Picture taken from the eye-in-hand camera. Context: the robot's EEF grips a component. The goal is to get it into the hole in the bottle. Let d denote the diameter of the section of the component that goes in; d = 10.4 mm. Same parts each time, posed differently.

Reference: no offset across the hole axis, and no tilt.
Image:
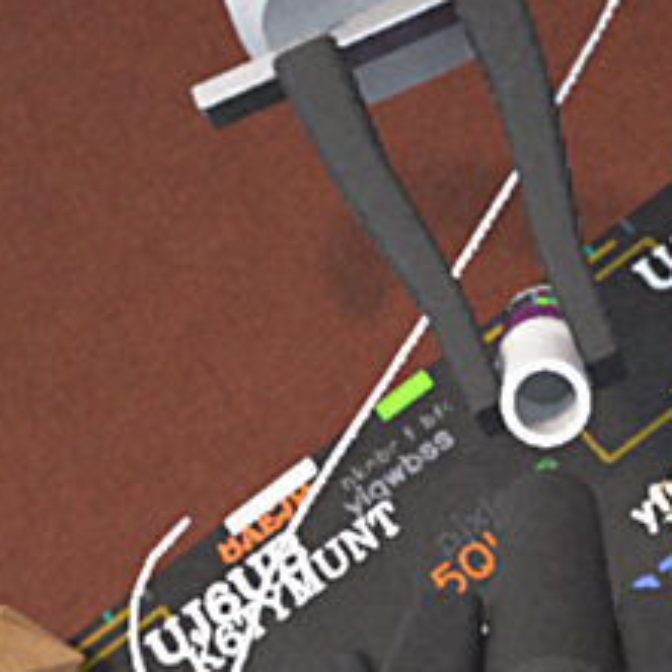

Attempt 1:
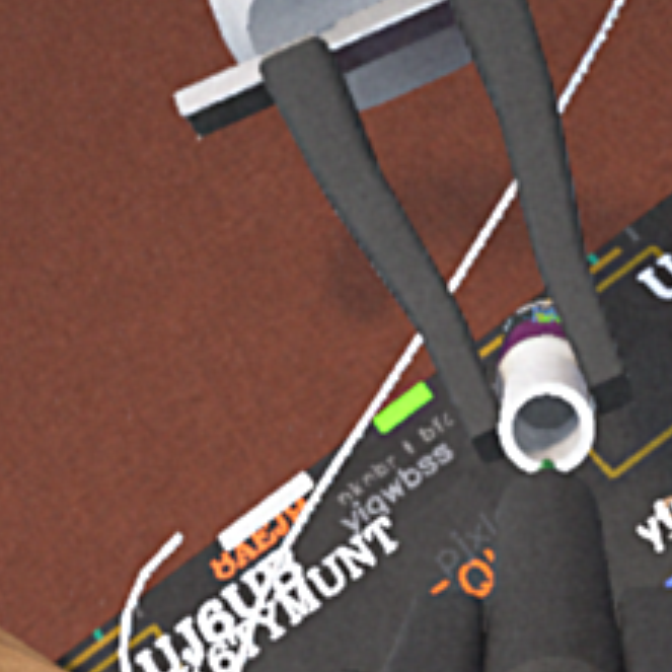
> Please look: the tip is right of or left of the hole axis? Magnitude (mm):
0.0 mm
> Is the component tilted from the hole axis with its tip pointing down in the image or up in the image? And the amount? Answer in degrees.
0°
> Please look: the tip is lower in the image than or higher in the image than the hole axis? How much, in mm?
1.1 mm higher

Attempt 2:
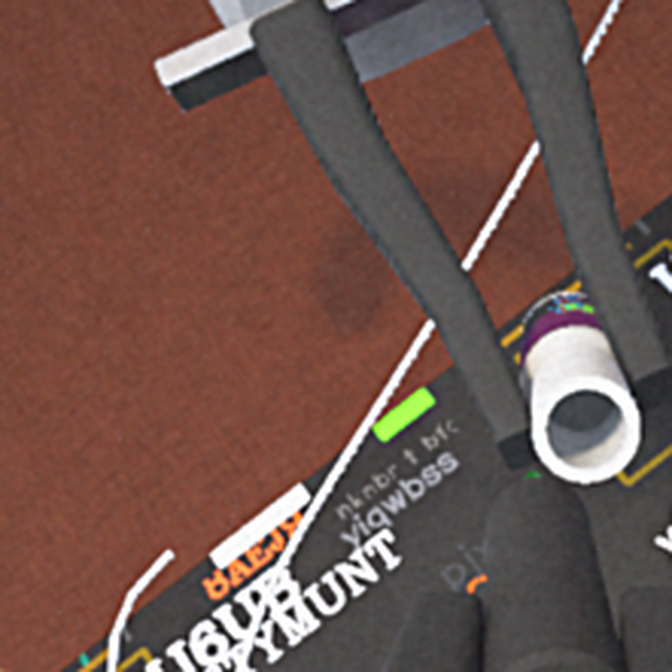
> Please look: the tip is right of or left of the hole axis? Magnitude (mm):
8.2 mm left
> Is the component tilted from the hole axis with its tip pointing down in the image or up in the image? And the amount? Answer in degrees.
1° down
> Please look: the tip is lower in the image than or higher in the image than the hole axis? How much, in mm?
7.5 mm lower

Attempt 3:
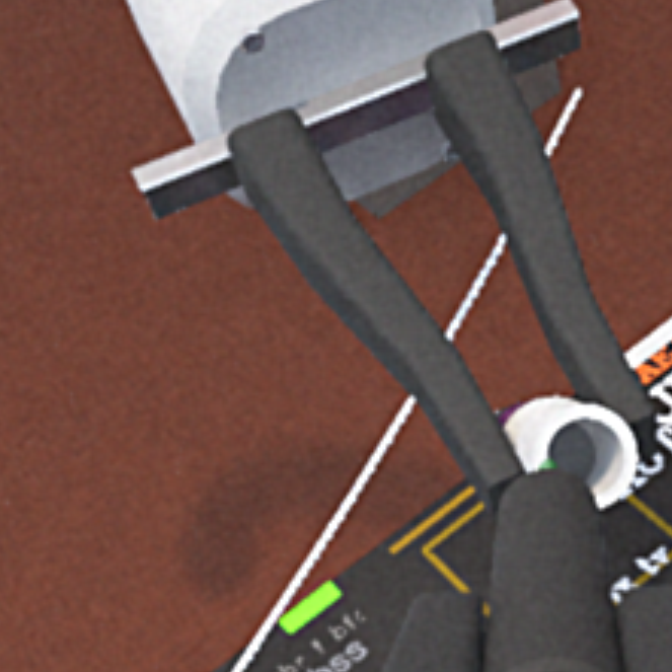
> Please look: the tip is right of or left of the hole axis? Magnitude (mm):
6.5 mm left
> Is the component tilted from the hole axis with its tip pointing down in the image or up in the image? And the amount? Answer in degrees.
12° up
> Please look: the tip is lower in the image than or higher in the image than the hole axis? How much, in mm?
1.0 mm lower

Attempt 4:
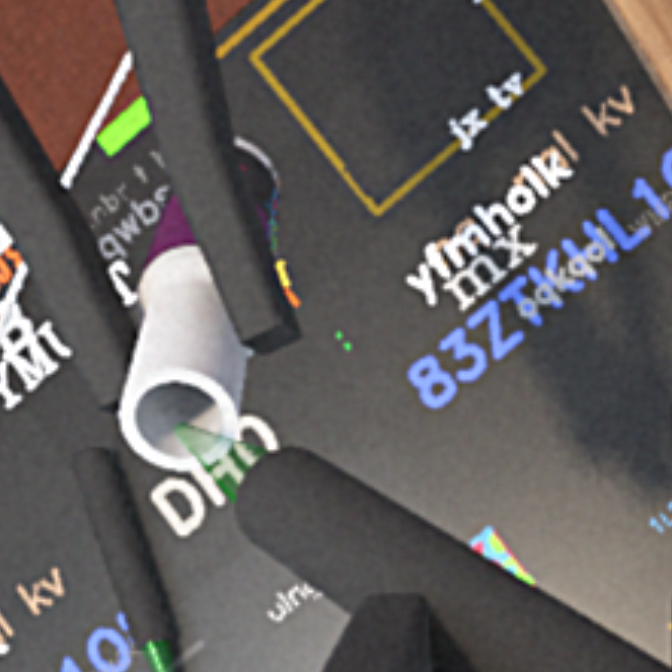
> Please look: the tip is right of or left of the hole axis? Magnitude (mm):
0.4 mm right
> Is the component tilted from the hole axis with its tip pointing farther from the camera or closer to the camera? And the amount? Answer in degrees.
18° farther
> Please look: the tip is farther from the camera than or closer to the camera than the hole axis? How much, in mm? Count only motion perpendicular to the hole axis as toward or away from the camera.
1.4 mm closer

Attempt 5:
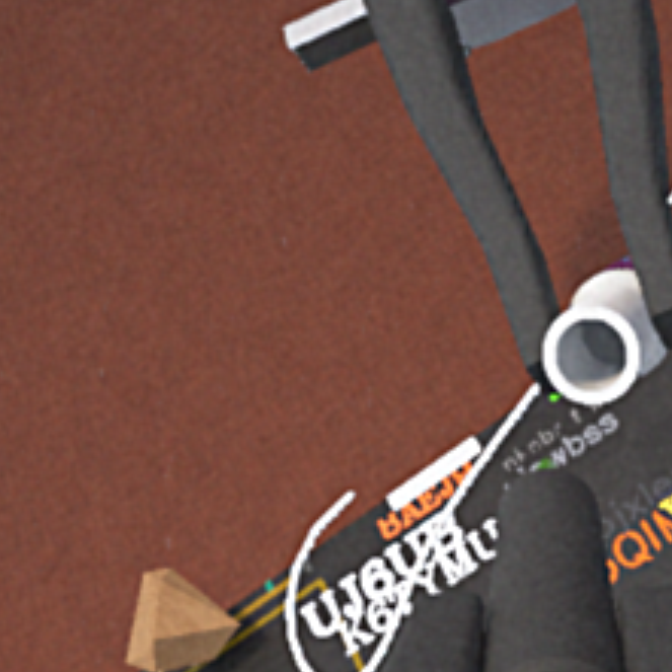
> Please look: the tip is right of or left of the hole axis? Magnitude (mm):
2.4 mm left
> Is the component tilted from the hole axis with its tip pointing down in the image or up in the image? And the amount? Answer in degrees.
0°
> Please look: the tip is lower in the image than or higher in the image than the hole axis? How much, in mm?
12.5 mm lower

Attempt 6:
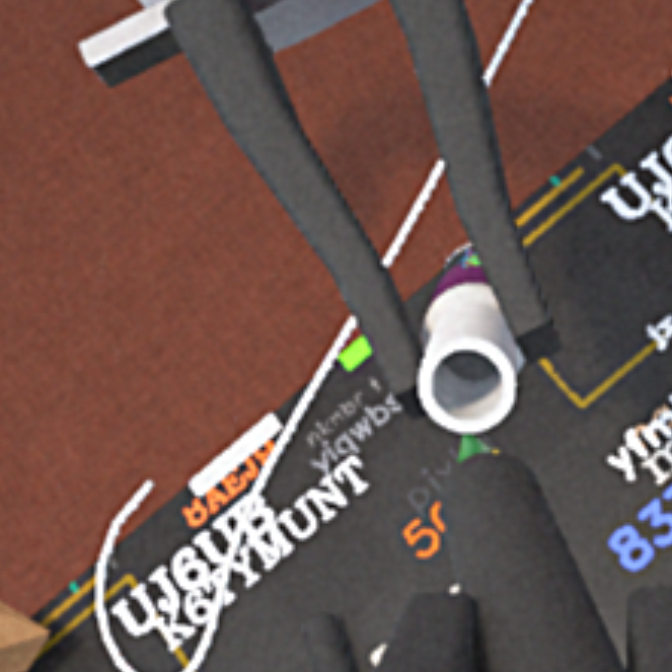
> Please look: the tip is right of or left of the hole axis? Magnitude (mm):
1.5 mm right
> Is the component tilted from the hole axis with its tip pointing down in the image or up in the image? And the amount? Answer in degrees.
0°
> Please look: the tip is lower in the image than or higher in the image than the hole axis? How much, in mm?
1.3 mm lower

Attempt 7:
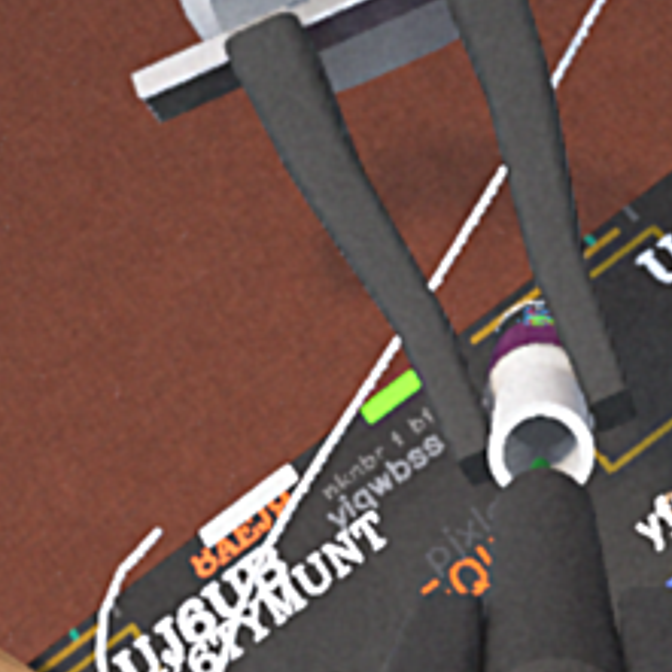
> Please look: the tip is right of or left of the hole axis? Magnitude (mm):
0.1 mm left
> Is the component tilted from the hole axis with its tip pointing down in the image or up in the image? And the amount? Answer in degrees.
1° down
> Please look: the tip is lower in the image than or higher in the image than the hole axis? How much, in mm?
0.0 mm
